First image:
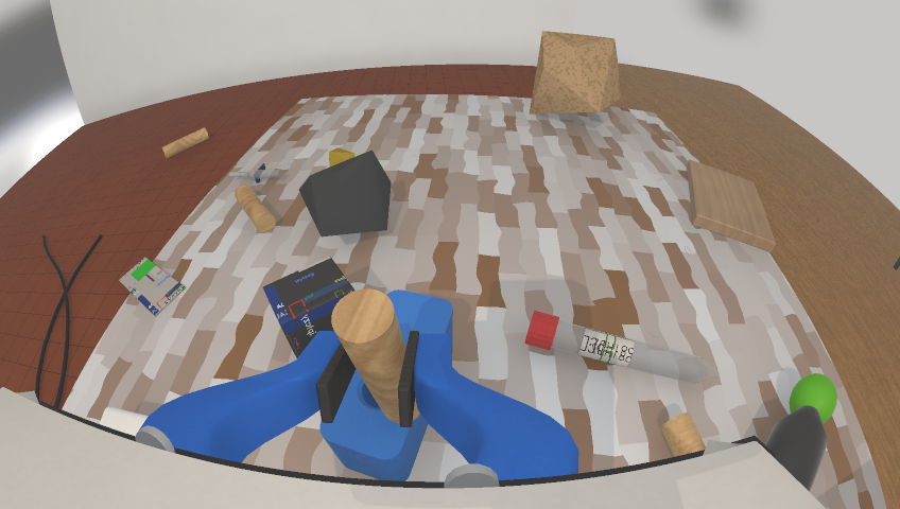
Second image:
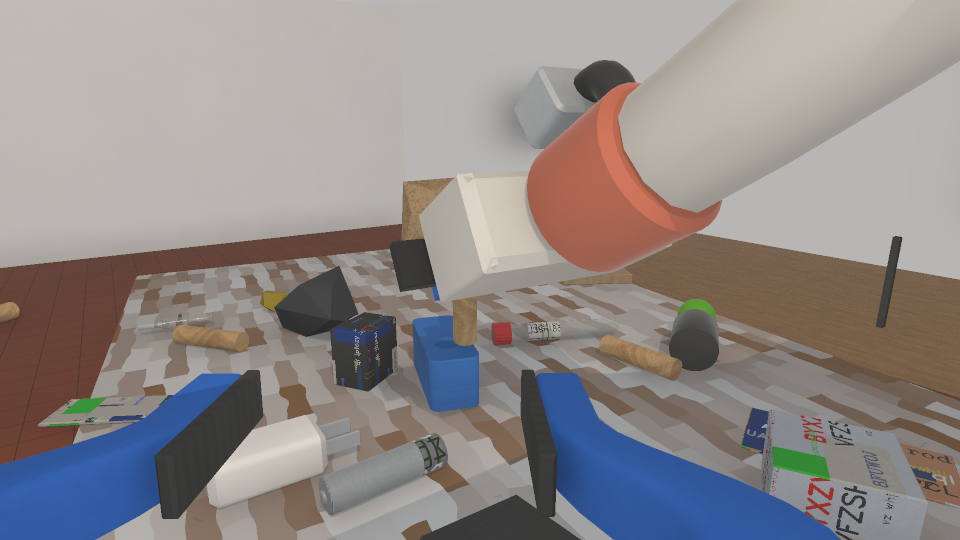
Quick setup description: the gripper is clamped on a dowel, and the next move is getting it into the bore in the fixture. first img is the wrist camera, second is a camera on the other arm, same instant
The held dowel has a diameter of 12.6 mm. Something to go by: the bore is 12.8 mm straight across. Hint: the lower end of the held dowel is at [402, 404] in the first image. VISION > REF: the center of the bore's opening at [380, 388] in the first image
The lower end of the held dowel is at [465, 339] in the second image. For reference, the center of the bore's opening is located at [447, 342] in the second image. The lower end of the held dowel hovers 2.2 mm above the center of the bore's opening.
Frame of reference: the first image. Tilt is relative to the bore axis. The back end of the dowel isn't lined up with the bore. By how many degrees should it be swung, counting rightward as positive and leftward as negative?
+5°
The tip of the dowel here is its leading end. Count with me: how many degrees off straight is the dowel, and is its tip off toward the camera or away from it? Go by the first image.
5 degrees, away from the camera.
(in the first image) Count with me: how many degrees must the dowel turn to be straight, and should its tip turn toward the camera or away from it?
5 degrees, toward the camera.
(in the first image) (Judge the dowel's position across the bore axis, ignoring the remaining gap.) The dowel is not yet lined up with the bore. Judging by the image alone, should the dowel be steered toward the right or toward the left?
Toward the left
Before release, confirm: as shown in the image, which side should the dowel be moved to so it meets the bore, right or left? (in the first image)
Left
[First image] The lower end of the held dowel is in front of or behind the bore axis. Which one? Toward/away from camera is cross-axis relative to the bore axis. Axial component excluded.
in front
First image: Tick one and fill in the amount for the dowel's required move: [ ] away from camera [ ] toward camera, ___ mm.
Away from camera, 8.3 mm
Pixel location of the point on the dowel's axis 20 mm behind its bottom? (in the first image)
[389, 377]
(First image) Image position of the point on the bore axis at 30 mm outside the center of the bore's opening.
[365, 331]
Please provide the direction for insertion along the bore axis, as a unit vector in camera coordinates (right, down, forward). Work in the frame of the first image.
[0.00, 0.75, 0.66]
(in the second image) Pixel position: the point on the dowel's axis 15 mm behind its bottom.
[464, 314]
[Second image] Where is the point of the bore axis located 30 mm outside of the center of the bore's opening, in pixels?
[446, 288]
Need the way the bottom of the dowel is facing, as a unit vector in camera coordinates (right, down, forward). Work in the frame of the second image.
[-0.01, 0.93, 0.37]
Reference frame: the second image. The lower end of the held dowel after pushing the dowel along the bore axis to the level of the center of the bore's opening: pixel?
[465, 343]
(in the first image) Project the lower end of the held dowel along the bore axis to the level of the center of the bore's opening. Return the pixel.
[403, 407]
